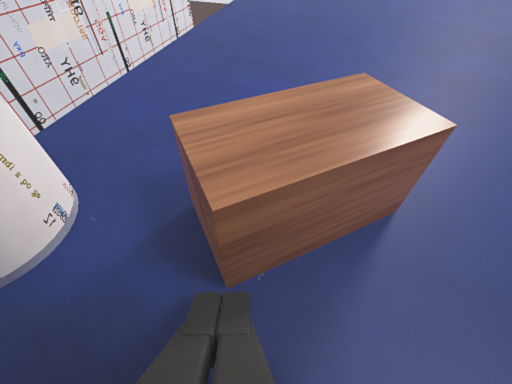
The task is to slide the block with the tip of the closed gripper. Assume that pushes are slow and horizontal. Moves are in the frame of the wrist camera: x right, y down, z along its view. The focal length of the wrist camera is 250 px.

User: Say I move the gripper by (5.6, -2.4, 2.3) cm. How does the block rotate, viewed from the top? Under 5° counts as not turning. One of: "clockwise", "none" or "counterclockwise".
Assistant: none

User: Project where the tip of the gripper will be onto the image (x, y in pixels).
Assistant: (353, 229)

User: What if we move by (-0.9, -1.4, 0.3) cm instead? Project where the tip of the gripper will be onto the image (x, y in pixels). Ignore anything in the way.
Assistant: (198, 264)
